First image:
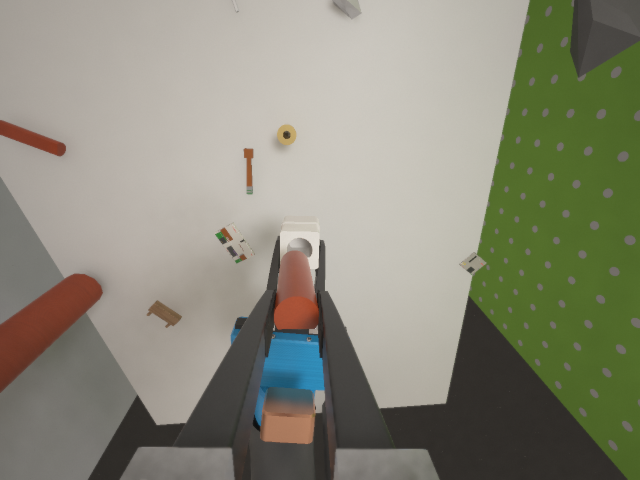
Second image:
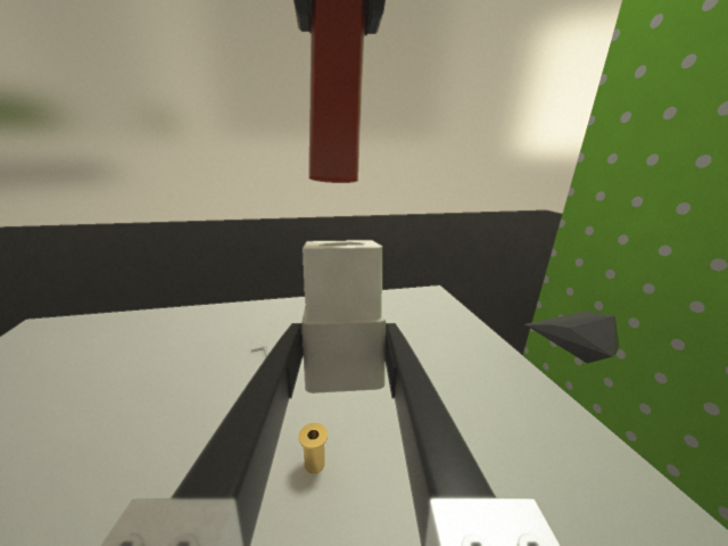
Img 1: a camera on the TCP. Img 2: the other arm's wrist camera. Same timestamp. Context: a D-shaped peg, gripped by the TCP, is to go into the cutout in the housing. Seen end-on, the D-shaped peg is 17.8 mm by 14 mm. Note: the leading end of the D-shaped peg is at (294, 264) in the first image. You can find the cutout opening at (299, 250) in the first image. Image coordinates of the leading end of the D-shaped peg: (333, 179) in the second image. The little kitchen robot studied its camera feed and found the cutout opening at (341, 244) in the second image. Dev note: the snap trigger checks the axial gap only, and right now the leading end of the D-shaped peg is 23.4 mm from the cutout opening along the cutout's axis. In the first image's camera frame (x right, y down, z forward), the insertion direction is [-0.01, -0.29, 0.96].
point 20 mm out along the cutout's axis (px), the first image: (298, 259)
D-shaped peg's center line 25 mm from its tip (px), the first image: (295, 278)
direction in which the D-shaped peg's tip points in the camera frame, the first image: [-0.06, -0.25, 0.97]
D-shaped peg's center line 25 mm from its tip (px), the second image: (335, 104)
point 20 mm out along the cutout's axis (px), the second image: (340, 189)
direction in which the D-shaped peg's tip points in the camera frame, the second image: [-0.04, 0.98, 0.17]
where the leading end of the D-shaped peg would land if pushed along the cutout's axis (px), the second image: (334, 244)
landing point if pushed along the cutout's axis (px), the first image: (296, 252)
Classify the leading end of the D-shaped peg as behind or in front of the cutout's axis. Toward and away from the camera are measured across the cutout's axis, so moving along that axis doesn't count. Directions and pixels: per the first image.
behind
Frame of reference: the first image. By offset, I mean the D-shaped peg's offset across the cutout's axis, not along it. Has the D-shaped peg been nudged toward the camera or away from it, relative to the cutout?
Away from it
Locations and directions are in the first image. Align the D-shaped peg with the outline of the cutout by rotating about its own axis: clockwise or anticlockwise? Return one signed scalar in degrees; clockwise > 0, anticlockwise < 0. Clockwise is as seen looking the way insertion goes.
0
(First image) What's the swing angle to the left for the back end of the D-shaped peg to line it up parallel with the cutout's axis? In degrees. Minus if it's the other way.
3
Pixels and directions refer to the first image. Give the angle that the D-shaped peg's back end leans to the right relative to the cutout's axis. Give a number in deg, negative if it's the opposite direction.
3
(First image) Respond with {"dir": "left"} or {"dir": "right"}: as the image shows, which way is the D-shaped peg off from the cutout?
{"dir": "left"}
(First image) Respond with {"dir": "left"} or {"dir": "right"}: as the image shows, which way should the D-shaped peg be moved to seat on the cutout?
{"dir": "right"}
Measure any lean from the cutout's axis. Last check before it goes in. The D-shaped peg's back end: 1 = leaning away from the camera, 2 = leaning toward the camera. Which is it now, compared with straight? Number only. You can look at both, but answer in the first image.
2
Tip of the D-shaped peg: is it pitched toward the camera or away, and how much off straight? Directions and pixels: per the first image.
Away, 2°
